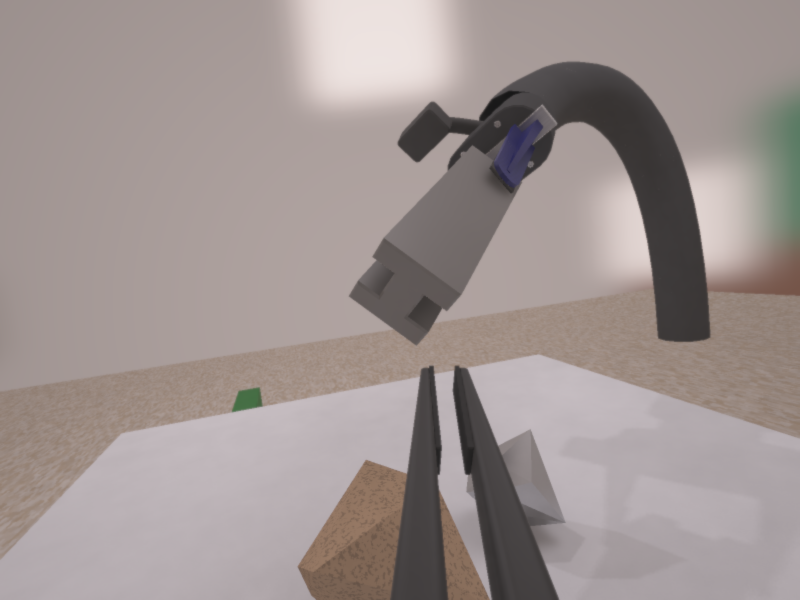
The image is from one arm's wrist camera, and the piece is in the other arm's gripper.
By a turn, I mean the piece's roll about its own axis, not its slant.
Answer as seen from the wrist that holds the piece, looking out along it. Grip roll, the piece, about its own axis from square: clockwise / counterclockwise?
Clockwise
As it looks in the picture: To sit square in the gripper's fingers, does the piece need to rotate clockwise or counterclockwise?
Clockwise
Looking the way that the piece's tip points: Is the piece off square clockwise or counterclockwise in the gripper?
Clockwise
